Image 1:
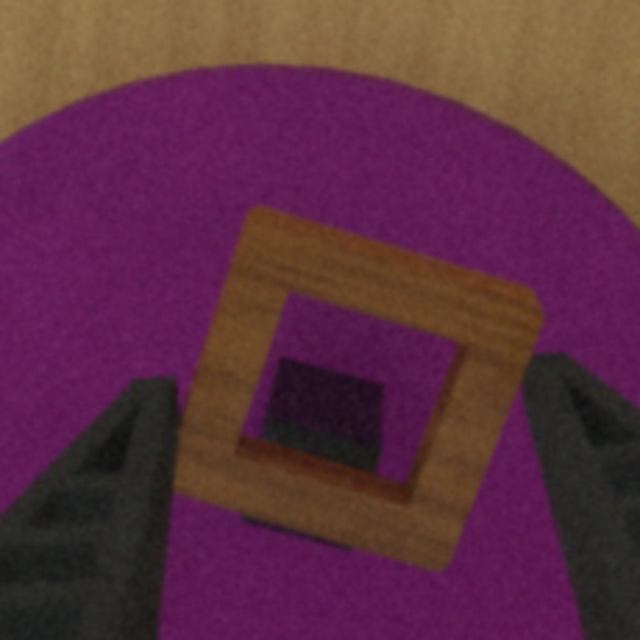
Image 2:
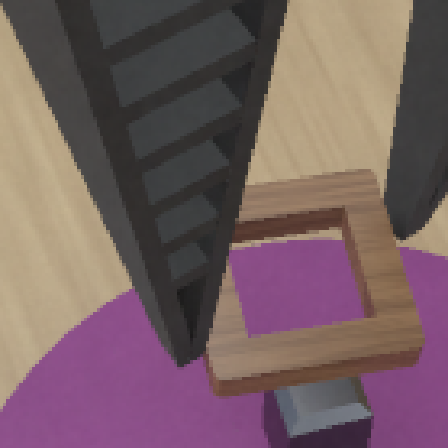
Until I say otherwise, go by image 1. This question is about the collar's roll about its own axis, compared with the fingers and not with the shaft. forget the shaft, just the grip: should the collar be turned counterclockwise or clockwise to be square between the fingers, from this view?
counterclockwise

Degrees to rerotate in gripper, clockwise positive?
-22.1°

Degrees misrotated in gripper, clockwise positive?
+22.1°

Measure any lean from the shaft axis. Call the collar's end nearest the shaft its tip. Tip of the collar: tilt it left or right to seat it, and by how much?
Right by 3.2°

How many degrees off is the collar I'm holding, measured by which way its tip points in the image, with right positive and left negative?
-3.2°

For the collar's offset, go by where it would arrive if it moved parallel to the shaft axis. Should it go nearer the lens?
No

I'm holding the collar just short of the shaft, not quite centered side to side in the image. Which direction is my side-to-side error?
Rightward.

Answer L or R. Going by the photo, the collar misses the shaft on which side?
R

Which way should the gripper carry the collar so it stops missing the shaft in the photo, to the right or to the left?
It should carry it to the left.

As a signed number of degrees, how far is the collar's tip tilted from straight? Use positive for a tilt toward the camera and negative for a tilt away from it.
+2.7°

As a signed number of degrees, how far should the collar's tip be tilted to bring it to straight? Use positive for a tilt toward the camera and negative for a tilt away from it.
-2.7°

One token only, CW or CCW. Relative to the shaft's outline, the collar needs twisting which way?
CCW

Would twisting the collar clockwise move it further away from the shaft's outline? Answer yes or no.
Yes
